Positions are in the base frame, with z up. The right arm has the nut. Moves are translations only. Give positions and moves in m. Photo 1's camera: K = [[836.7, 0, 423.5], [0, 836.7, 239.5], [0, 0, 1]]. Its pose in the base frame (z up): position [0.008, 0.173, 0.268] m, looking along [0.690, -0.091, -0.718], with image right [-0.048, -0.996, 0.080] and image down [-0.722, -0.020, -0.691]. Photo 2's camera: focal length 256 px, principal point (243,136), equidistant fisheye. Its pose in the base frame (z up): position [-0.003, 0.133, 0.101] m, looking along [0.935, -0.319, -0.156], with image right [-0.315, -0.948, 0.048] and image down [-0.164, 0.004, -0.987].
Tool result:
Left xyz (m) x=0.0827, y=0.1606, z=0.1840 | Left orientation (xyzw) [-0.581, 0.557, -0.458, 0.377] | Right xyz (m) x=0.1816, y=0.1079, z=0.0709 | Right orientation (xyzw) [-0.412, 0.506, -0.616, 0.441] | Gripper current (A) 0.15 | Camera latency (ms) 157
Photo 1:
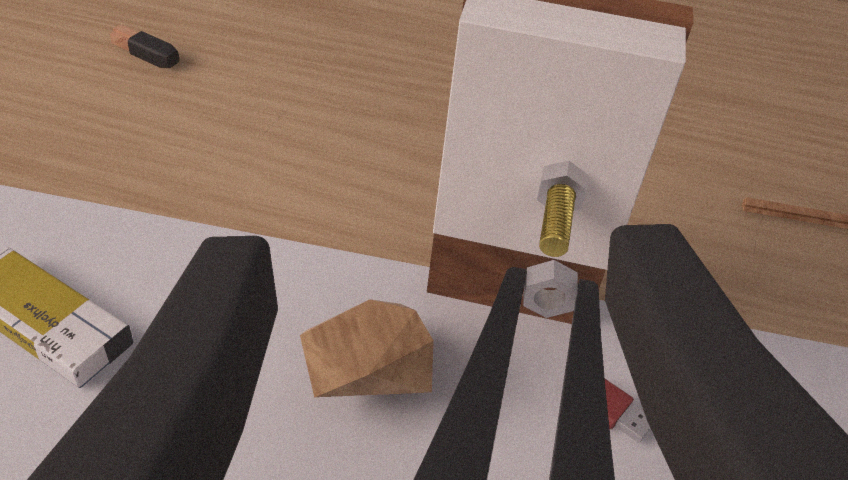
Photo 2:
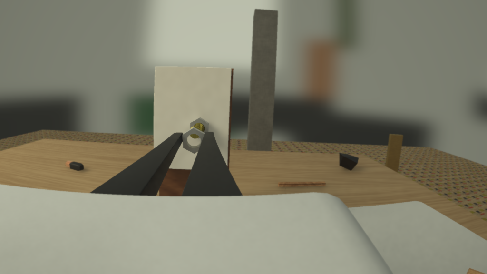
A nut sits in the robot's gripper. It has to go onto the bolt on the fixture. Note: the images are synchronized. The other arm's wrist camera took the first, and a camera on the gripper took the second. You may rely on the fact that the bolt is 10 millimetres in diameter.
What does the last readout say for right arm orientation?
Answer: [-0.412, 0.506, -0.616, 0.441]
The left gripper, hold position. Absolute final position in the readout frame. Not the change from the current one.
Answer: x=0.0827, y=0.1606, z=0.1840
